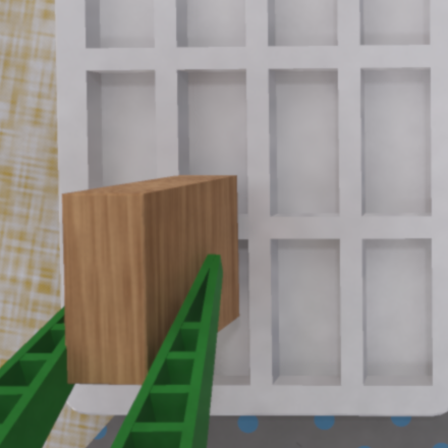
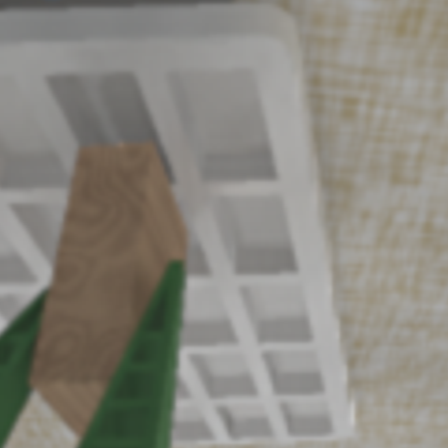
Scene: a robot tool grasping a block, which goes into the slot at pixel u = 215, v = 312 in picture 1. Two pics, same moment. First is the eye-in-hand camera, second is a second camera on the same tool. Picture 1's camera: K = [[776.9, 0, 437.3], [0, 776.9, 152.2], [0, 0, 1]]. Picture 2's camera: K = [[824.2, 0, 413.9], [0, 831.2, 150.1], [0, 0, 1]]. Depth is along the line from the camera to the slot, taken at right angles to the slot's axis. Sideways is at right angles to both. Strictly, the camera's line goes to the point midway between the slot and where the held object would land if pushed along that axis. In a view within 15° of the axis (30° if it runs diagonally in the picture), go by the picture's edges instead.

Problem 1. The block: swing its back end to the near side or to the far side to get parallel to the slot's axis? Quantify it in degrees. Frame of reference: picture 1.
2.5° to the near side
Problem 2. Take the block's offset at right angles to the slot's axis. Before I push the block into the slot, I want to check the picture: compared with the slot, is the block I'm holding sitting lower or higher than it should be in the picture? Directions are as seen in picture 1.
higher
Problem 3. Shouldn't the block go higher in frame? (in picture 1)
No
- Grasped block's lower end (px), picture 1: (208, 245)
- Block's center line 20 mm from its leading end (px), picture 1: (172, 261)
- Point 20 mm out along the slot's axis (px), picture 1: (184, 334)
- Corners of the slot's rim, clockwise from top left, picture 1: (179, 239), (248, 239), (250, 385), (181, 385)
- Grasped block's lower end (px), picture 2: (138, 192)
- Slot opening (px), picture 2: (115, 134)
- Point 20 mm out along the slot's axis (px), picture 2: (95, 222)
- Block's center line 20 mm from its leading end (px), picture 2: (125, 277)
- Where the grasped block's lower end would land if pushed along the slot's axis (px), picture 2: (139, 182)
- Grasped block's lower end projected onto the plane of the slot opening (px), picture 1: (211, 244)
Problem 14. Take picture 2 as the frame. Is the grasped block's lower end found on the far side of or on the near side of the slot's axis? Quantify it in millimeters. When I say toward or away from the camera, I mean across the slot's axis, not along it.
14.6 mm to the far side
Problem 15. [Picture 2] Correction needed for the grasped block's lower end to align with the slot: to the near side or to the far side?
Near side
